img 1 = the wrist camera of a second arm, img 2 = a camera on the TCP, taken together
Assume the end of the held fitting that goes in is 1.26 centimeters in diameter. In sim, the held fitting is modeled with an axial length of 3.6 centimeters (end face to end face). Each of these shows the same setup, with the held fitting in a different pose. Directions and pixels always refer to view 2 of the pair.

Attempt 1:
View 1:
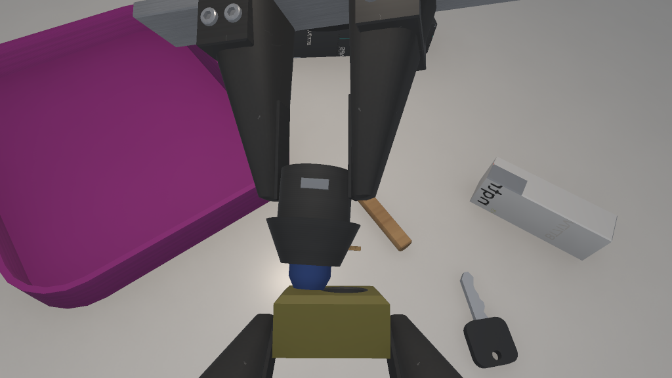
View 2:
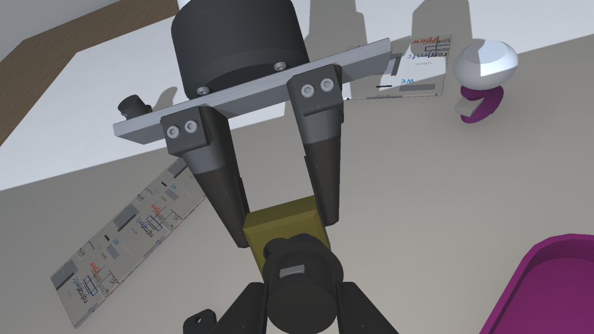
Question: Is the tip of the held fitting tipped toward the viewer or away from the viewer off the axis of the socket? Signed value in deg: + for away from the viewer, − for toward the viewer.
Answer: -4
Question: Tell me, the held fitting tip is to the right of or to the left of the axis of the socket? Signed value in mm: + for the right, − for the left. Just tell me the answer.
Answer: 9.4
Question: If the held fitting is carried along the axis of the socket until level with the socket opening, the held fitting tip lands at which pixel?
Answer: [303, 241]

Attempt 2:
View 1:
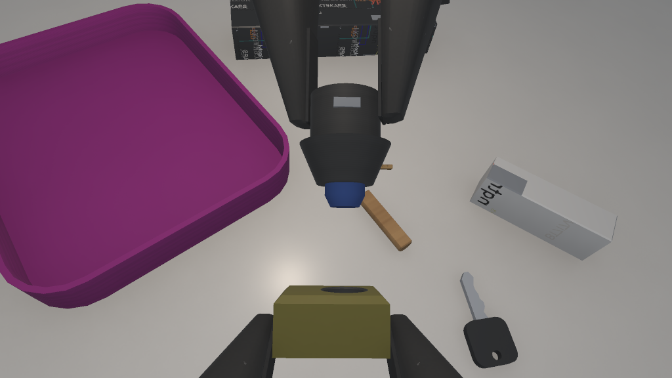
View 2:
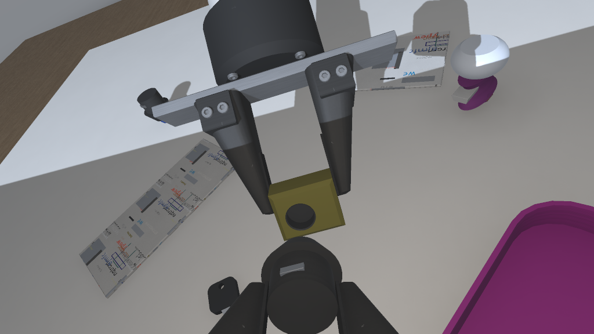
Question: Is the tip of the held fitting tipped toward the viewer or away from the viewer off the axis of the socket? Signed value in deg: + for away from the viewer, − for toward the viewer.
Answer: 0
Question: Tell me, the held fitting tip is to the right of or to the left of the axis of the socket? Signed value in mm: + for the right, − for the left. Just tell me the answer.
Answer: 0.0
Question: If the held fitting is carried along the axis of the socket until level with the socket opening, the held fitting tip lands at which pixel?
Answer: [300, 217]
